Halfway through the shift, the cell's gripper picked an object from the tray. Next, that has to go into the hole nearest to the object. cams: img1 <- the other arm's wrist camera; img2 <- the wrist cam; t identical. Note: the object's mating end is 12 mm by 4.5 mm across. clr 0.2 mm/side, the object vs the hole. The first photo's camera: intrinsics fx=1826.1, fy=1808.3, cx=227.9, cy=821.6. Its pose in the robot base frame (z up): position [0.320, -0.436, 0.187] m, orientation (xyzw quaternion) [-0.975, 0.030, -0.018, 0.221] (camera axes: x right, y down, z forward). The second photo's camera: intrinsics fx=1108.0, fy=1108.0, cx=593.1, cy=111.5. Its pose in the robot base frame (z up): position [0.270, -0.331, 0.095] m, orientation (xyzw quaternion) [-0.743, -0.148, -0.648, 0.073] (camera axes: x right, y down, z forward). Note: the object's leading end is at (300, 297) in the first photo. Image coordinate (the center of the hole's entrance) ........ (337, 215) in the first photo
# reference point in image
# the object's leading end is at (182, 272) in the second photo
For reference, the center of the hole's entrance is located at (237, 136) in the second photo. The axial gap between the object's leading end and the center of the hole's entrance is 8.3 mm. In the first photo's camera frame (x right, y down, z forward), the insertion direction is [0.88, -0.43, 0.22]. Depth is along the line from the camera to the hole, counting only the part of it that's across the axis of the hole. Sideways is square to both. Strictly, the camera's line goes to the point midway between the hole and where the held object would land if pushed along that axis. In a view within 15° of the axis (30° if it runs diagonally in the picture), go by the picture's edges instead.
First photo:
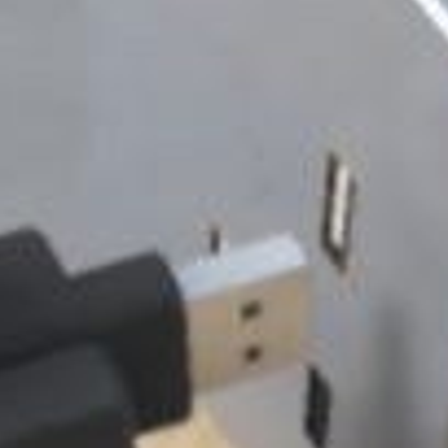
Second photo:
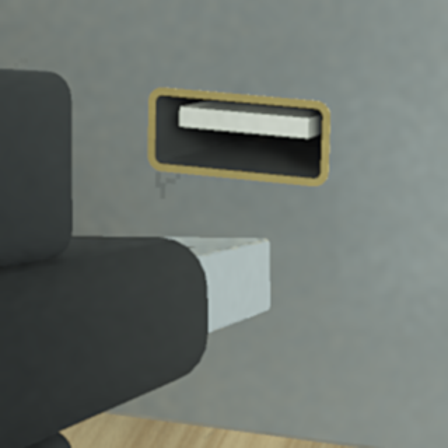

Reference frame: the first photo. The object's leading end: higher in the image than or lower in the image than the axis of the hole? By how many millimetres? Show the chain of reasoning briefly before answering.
Tip at (300, 297), hole at (337, 215)
Gap along the axis ≈ 8.3 mm
Pushed straight in, it lands at (379, 265)
Its miss has a component of 61.6 px down in the image
Scale that way ≈ 11.16 px/mm
Offset = 61.6 / 11.16 = 5.5 mm
So: lower, 5.5 mm

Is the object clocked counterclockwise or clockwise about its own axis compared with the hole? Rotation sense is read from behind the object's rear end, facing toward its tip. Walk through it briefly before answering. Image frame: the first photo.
Across its tip, its midline runs from (290, 281) to (310, 314)
Matched to the hole, that would run from (290, 279) to (310, 315)
So it's rolled about 5° counterclockwise
So: counterclockwise

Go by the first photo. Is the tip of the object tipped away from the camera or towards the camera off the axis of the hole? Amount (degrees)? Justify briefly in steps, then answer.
Tip at (300, 297)
10 mm back along its center line: (197, 330)
If it were straight, that would be at (203, 337)
The difference has a component of 3.0 px away from the camera
At about 3.54 px/mm, that's 3.0 / 3.54 = 0.8 mm
Its rear end leans asin(0.8 / 10) = 5° that way, so its tip points towards the camera
So: towards, 5°

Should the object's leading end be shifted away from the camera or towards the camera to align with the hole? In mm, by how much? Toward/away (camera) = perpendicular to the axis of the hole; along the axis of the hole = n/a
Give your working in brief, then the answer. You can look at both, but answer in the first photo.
The first photo: tip at (300, 297), hole at (337, 215)
The second photo: tip at (182, 272), hole at (237, 136)
Let g be the gap along the axis, d the offset away from the first photo's camera, and s the offset downward in the first photo
s ≈ 5.5 mm
In the first photo it looks 5.5 mm out along the axis: 0.92 g + 0.4 d - 0.01 s = 5.5
In the second photo it looks 7.3 mm across the axis (down is positive): -0.85 d + 0.53 s = 7.3
Solving: g = 8.3 mm, d = -5.2 mm
So: away, 5.2 mm
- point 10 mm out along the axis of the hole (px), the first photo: (243, 253)
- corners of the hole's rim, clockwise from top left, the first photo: (328, 147), (356, 183), (345, 280), (319, 245)
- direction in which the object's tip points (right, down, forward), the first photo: [0.93, -0.34, 0.16]
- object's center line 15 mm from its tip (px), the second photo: (21, 315)
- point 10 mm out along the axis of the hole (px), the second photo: (160, 158)
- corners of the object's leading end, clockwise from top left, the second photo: (96, 235), (271, 238), (271, 310), (96, 306)
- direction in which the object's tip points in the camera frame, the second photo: [0.17, 0.00, 0.99]
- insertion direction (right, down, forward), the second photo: [0.16, -0.11, 0.98]
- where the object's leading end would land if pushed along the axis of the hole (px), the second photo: (244, 242)
